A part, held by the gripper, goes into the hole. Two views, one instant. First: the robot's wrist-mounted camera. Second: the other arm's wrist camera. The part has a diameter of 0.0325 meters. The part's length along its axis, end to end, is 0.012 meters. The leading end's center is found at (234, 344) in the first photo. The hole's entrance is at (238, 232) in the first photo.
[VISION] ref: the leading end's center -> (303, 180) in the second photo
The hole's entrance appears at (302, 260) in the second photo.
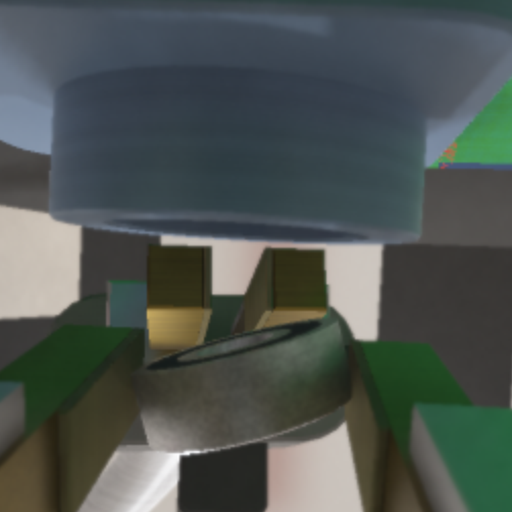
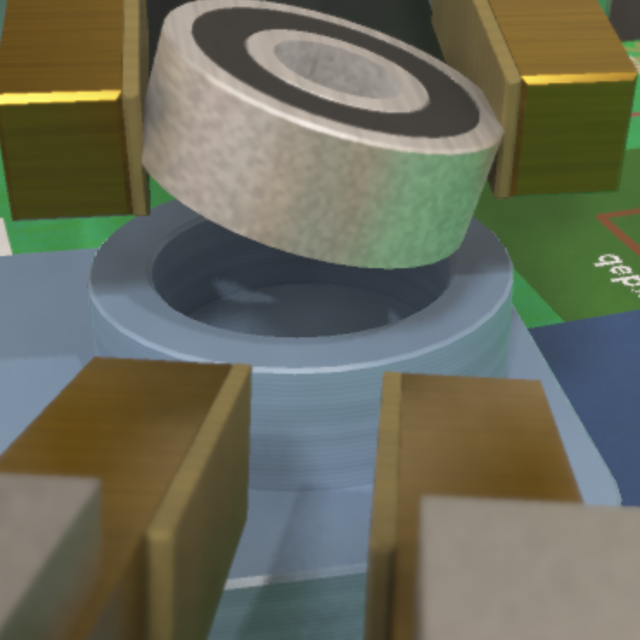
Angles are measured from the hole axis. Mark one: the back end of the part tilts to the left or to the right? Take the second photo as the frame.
right
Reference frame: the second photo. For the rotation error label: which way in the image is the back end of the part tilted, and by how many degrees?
Right, 17.1°
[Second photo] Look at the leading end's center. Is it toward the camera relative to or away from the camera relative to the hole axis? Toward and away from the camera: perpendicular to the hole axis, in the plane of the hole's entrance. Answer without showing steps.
Toward
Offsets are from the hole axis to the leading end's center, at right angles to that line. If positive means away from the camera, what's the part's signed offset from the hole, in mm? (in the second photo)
-15 mm
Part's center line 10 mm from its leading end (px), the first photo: (250, 406)
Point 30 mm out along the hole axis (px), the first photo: (227, 458)
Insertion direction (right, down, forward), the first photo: [0.05, -1.00, -0.04]
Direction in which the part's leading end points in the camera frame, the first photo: [-0.24, -0.97, -0.07]
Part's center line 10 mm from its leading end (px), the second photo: (334, 84)
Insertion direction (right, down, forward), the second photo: [-0.02, 0.87, 0.49]
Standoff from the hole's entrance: 16 mm
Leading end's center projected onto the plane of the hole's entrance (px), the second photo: (307, 329)
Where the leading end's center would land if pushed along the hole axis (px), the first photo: (239, 238)
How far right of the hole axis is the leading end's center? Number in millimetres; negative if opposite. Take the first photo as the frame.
0
